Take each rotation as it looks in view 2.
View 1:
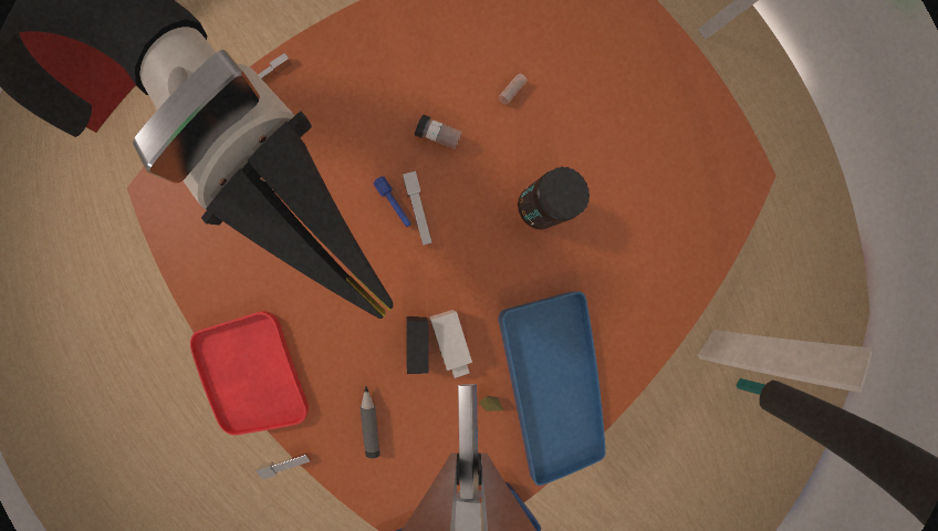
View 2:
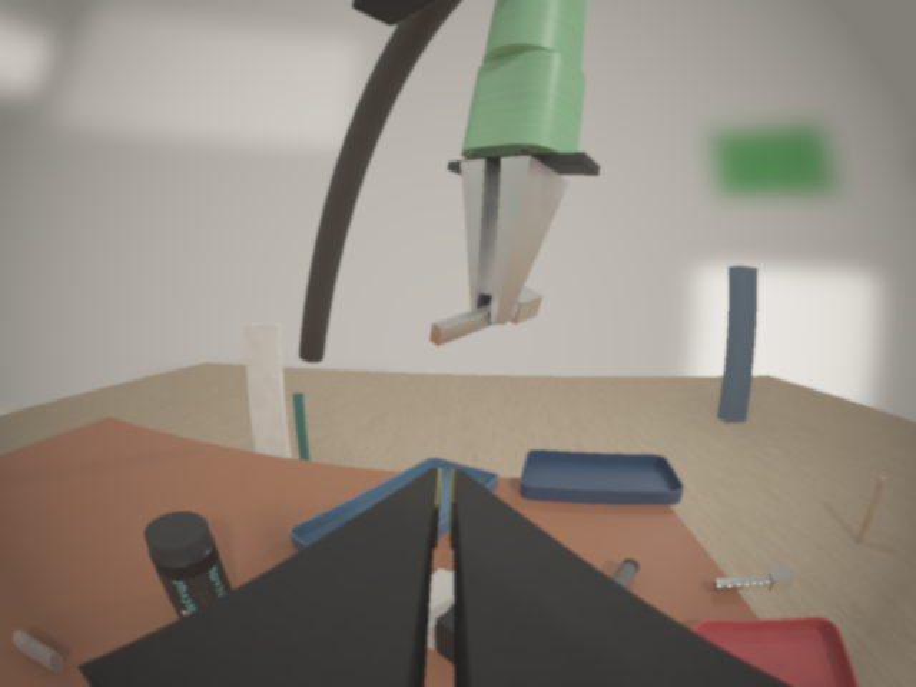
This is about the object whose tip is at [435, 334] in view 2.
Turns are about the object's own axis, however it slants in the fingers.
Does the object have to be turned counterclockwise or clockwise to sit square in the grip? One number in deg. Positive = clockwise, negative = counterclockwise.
-16

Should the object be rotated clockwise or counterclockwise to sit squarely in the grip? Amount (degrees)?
counterclockwise, 16°
